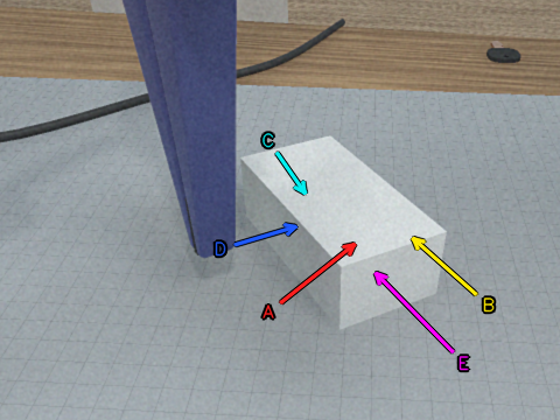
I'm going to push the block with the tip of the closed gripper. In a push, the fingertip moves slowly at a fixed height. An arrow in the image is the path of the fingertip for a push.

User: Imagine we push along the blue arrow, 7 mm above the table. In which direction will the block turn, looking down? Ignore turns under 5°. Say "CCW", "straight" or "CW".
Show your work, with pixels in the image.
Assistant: The push goes from (235, 244) to (295, 226).
In the image, it goes mostly right.
The center of mass is at (334, 222). Projected to the push's height, it's at (334, 238).
The push's line passes above the center of mass.
Pushing right, above the center of mass, turns it clockwise.
Answer: CW
